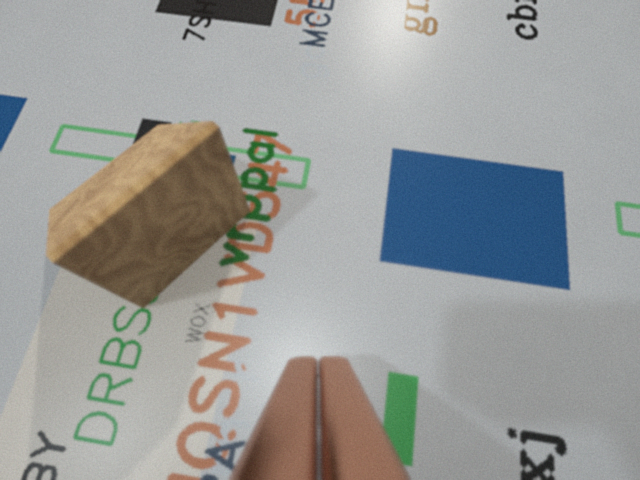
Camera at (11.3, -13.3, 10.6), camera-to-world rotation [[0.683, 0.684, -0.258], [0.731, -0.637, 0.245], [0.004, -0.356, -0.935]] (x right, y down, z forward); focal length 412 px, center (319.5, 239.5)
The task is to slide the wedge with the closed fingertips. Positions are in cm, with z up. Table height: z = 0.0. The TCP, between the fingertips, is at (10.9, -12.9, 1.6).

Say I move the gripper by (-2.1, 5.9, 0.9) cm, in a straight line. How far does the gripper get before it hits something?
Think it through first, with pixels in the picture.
Path of the gripper's tip: (318, 365) to (441, 116)
Height above the table: 1.6 cm to 2.5 cm
Nothing is in the way.
Answer: All the way
